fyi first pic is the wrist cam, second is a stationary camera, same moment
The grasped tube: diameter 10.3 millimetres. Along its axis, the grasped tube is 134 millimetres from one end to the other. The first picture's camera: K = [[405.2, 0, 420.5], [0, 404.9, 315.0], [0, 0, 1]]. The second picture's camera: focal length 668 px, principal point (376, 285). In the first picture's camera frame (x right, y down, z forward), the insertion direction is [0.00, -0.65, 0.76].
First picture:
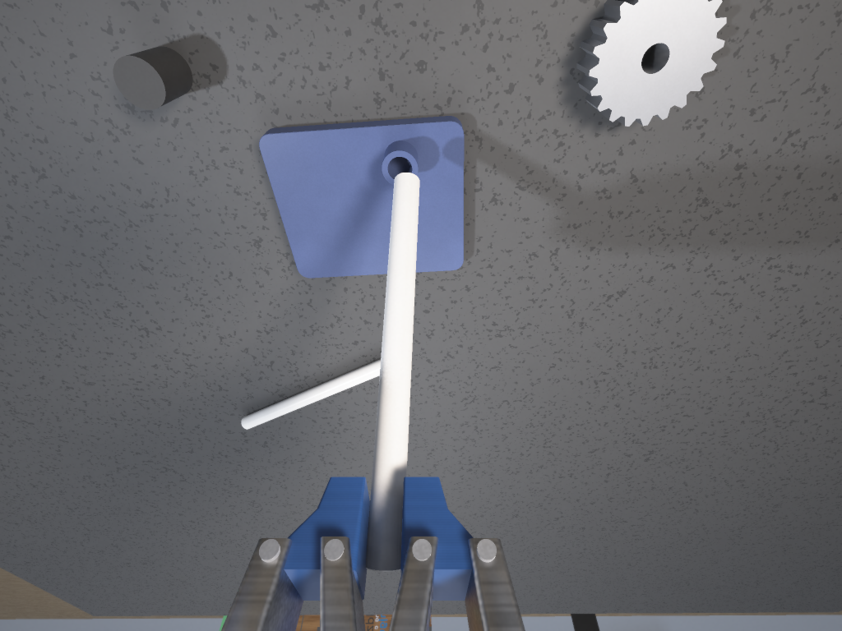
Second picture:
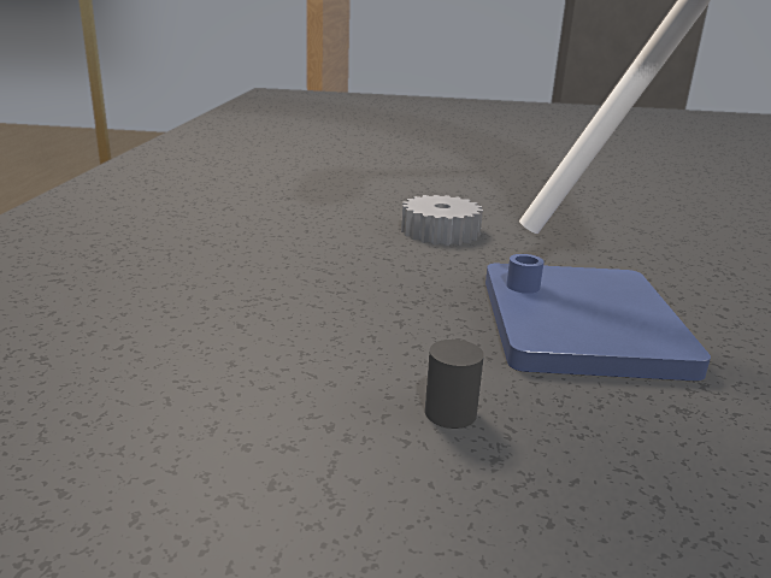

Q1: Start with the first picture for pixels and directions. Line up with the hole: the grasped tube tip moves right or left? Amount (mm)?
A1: left, 3.4 mm
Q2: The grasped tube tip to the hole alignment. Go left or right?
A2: left
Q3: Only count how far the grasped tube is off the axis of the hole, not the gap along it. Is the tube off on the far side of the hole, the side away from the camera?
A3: No
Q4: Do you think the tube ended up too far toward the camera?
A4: Yes
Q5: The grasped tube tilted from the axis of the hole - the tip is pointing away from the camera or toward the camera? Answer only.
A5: toward
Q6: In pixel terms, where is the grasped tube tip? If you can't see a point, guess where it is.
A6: (407, 181)
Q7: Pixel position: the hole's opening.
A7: (399, 169)
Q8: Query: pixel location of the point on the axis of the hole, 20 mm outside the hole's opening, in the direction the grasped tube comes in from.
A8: (397, 188)
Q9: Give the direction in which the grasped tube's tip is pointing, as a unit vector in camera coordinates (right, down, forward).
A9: [0.03, -0.92, 0.38]
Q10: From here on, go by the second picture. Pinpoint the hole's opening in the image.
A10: (526, 259)
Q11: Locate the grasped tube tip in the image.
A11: (528, 226)
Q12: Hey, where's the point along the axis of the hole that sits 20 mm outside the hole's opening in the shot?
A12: (532, 218)
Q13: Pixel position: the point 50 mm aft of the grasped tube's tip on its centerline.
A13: (597, 132)
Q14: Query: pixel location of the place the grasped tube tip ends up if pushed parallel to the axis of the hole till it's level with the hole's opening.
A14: (524, 257)
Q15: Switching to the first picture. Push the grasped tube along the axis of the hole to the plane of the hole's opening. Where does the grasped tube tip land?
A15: (407, 167)
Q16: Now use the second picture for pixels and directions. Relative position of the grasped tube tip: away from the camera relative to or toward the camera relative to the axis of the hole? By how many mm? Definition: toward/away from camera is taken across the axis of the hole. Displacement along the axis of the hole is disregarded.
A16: away, 3.3 mm
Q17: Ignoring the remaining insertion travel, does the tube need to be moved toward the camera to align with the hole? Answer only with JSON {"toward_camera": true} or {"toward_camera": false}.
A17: {"toward_camera": true}
